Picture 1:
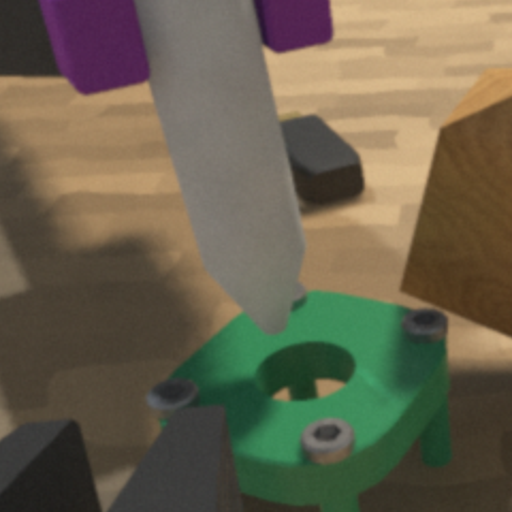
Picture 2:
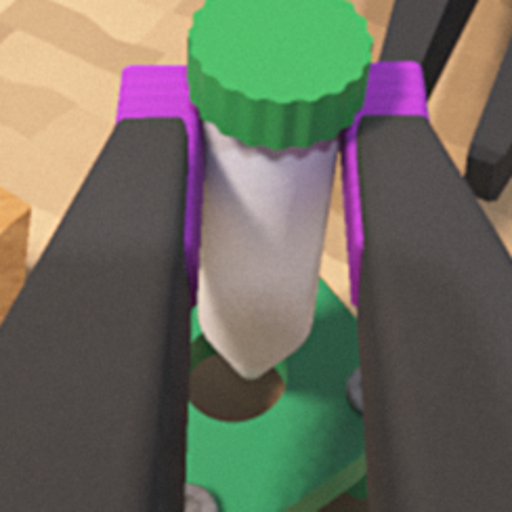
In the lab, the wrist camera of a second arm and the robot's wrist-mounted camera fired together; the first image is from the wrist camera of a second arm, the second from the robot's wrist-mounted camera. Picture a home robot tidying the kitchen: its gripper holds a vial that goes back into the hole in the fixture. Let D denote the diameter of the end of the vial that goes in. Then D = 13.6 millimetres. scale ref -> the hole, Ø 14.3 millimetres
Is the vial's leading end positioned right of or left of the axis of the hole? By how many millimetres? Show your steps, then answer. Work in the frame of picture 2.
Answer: Tip at [250, 366], hole at [233, 370]
Gap along the axis ≈ 6.4 mm
Pushed straight in, it lands at [251, 392]
Its miss has a component of 16.8 px right
Scale that way ≈ 7.67 px/mm
Offset = 16.8 / 7.67 = 2.2 mm
So: right, 2.2 mm
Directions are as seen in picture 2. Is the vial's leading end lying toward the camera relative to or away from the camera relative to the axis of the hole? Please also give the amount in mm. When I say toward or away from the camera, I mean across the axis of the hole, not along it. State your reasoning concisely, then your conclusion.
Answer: Picture 2: tip at [250, 366], hole at [233, 370]
Picture 1: tip at [274, 327], hole at [305, 370]
Let g be the gap along the axis, d the offset away from picture 2's camera, and s the offset to the right in picture 2
s ≈ 2.2 mm
In picture 2 it looks 0.5 mm out along the axis: 0.49 g + 0.87 d - 0.01 s = 0.5
In picture 1 it looks 6.5 mm out along the axis: 0.82 g - 0.54 d - 0.19 s = 6.5
Solving: g = 6.4 mm, d = -3.0 mm
So: toward, 3.0 mm
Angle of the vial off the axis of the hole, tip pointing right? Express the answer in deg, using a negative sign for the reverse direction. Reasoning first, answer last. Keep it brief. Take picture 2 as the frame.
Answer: Tip at [250, 366]
50 mm back along its center line: [276, 83]
If it were straight, that would be at [247, 89]
The difference has a component of 29.3 px right
At about 10.59 px/mm, that's 29.3 / 10.59 = 2.8 mm
Its top leans asin(2.8 / 50) = 3° that way, so its tip points left
So: -3
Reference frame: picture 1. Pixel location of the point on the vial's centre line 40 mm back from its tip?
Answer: [199, 41]
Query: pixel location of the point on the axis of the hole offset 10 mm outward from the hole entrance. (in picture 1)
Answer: [294, 310]
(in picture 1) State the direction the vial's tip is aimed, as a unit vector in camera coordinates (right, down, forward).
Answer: [0.10, 0.78, 0.61]
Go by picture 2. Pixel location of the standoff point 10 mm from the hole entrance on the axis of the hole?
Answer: [232, 329]
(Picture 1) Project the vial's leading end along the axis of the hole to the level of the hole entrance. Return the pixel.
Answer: [282, 365]
